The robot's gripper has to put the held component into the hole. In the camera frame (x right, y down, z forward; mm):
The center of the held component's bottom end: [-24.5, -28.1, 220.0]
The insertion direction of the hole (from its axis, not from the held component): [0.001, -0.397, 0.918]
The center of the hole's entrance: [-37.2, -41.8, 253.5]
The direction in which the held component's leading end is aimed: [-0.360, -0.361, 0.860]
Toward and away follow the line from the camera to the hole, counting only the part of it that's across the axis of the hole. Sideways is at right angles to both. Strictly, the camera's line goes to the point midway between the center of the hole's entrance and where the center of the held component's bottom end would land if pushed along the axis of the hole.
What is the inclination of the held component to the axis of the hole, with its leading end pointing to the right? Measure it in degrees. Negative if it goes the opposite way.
-19

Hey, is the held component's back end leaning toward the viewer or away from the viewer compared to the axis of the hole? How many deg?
Toward, 10°

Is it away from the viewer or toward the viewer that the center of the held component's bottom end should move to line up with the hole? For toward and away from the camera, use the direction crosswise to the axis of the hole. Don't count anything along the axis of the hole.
Away

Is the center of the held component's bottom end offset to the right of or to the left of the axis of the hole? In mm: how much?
Right, 11.0 mm
